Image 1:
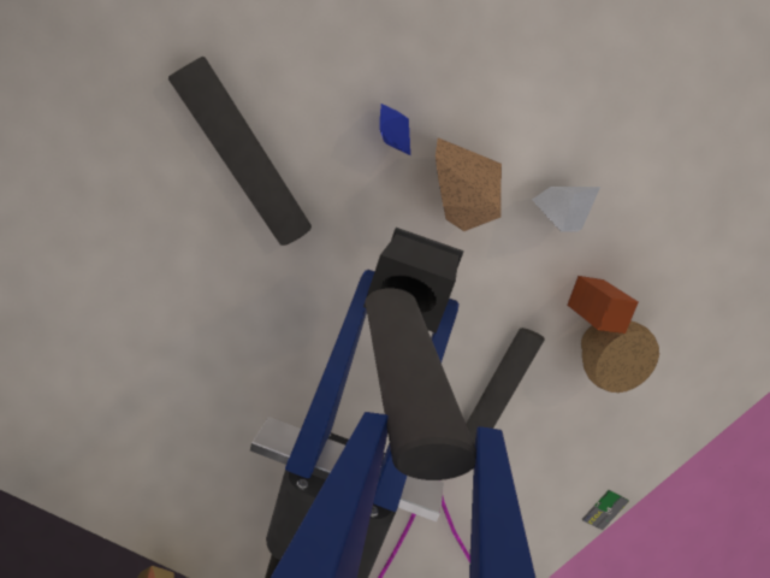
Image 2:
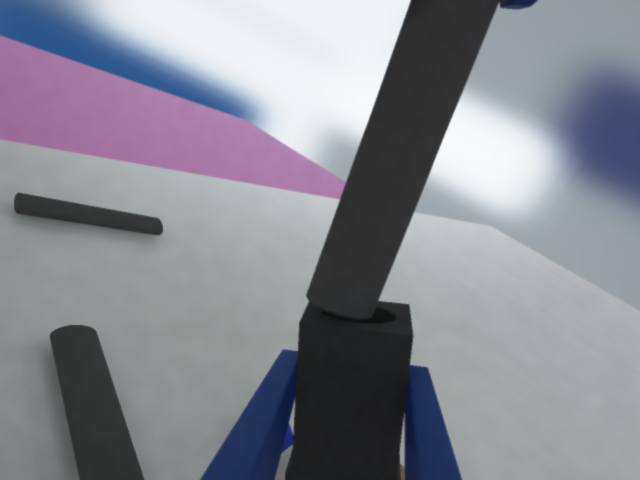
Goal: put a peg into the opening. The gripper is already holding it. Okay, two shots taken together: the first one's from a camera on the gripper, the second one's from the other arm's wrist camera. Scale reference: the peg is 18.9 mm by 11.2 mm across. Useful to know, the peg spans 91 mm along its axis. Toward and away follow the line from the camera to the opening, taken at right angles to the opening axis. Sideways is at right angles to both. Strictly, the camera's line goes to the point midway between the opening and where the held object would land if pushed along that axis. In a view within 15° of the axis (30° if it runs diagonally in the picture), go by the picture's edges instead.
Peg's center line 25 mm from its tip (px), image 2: [370, 222]
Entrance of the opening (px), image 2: [358, 312]
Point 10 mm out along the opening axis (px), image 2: [361, 278]
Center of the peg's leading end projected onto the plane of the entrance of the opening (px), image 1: [391, 299]
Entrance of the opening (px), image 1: [408, 294]

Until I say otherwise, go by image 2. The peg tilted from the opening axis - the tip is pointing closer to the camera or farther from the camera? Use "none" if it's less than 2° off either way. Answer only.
none

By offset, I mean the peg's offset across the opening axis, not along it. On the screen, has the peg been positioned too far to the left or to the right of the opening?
It has been positioned too far to the left.

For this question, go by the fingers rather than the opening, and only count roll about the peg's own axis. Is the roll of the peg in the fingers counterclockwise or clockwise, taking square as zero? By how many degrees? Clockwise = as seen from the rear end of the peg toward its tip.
3° clockwise
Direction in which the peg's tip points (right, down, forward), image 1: [-0.10, -0.35, 0.93]
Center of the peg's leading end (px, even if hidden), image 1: [390, 301]
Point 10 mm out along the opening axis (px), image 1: [405, 302]
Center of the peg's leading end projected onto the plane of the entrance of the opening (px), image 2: [337, 316]
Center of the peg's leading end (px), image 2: [338, 308]
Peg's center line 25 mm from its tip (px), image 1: [398, 330]

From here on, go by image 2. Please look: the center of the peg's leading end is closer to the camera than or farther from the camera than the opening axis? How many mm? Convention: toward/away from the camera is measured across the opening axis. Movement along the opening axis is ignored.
3.9 mm closer

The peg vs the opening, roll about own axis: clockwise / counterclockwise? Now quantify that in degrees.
12° counterclockwise

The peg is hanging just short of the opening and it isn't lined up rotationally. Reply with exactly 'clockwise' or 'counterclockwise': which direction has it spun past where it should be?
counterclockwise

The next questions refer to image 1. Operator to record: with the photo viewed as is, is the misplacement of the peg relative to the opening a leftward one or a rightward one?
Leftward
